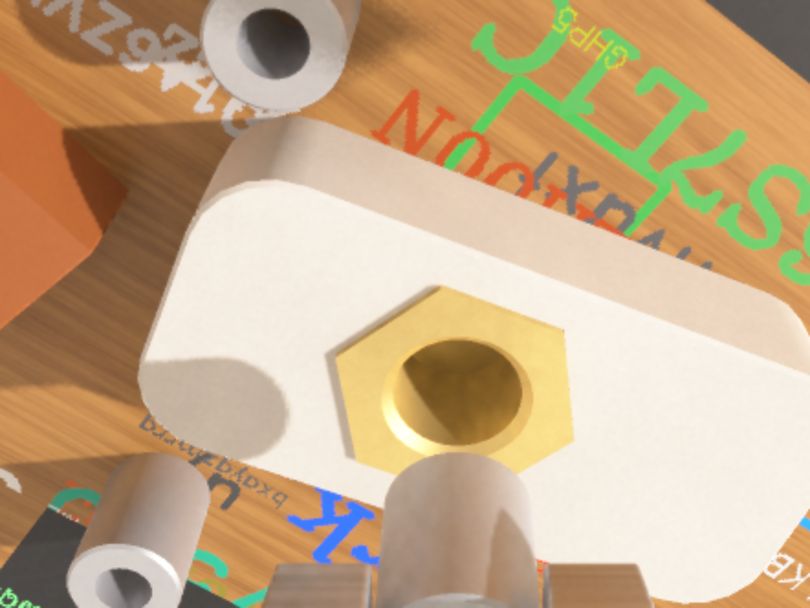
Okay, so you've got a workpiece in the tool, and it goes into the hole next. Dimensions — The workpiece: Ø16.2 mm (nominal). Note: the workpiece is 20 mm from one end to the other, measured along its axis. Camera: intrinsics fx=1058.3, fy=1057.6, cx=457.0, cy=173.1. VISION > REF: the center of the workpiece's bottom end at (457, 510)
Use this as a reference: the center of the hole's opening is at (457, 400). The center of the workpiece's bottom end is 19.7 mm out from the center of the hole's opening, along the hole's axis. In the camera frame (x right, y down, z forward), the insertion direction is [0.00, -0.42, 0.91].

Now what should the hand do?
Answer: It's lined up and straight, so push it straight in.
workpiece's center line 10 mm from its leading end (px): (457, 580)
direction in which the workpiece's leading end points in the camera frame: [0.00, -0.42, 0.91]
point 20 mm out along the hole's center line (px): (457, 512)
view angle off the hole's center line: 37°
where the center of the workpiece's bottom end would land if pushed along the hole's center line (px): (457, 400)
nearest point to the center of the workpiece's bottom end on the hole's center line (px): (457, 510)
